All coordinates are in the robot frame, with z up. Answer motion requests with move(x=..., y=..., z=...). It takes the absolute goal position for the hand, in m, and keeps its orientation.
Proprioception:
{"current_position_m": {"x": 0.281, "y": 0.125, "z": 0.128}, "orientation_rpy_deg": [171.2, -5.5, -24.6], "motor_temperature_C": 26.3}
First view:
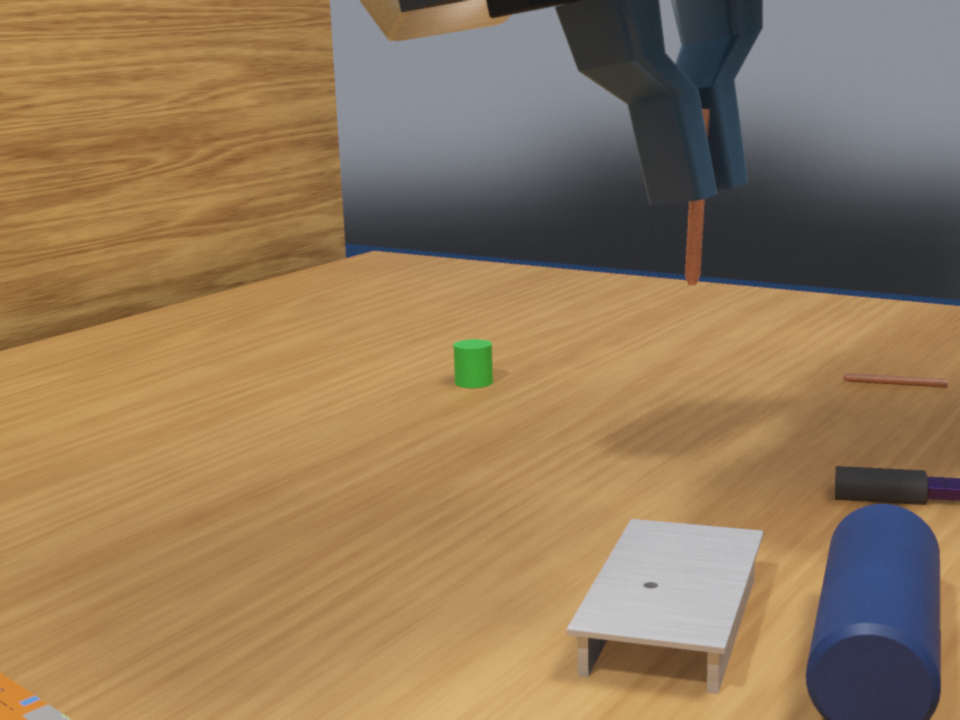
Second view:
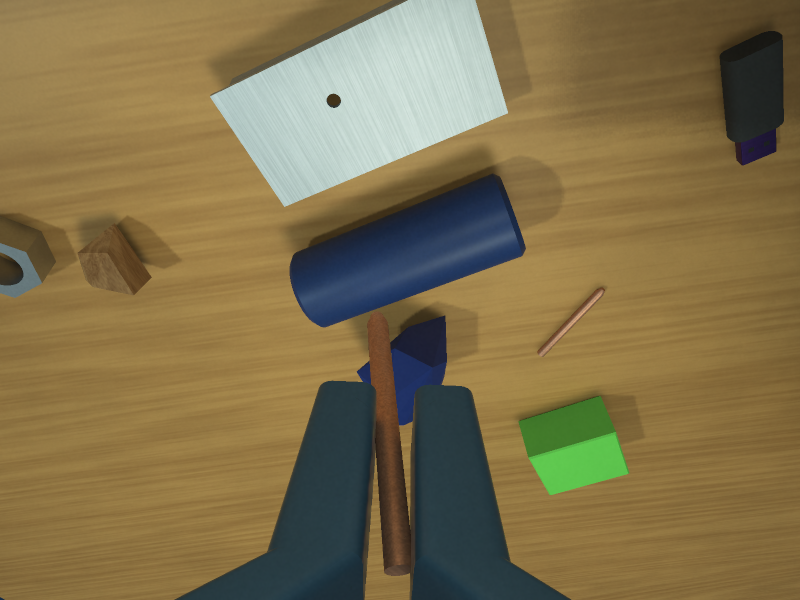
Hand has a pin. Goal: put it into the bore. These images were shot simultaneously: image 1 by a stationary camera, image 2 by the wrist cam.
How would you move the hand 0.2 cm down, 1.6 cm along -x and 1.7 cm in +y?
move(x=0.265, y=0.142, z=0.126)
